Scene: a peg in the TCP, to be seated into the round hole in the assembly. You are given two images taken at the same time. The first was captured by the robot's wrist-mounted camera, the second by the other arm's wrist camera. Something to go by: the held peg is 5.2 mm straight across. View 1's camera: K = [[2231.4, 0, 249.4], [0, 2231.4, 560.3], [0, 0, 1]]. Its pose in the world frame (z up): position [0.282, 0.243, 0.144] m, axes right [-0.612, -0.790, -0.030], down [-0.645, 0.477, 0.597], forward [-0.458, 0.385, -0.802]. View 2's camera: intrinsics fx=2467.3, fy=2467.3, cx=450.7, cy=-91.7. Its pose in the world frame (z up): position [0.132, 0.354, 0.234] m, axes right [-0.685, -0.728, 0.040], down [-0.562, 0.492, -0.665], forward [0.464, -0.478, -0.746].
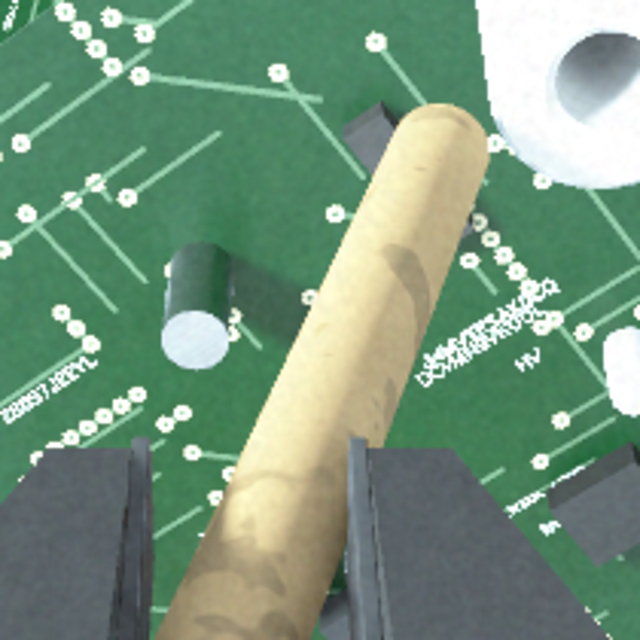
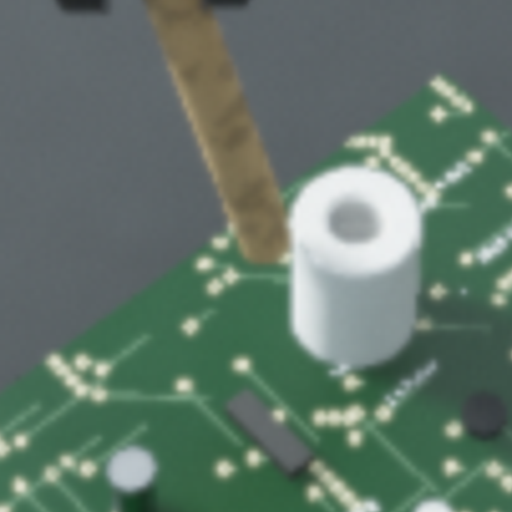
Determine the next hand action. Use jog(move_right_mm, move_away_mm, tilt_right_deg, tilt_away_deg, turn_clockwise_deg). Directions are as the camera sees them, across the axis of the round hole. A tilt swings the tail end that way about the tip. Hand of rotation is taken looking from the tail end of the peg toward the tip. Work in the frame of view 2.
jog(8.5, 3.6, 12, -2, 0)
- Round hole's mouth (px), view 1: (608,85)
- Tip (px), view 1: (440,150)
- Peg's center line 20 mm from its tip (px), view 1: (368,320)
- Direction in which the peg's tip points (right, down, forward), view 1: [0.23, -0.54, 0.81]
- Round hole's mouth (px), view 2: (356,219)
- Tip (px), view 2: (268,241)
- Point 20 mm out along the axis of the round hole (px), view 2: (359,94)
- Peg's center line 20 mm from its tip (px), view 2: (218,111)
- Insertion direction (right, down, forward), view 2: [-0.04, 0.66, 0.75]
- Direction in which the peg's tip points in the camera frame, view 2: [0.17, 0.68, 0.71]
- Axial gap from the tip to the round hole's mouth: 2 mm
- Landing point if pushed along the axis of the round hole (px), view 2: (268,251)
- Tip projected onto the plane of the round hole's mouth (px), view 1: (439,136)
